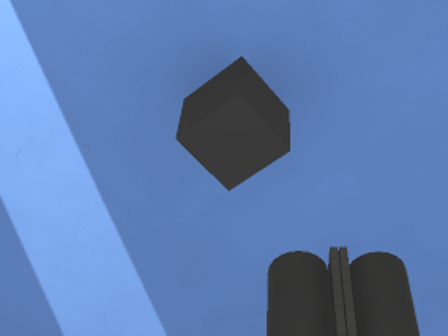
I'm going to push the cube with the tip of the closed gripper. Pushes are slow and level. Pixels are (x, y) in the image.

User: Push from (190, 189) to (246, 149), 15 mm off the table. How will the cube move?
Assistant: It slides, and turns counterclockwise by about 50° (seen from above).
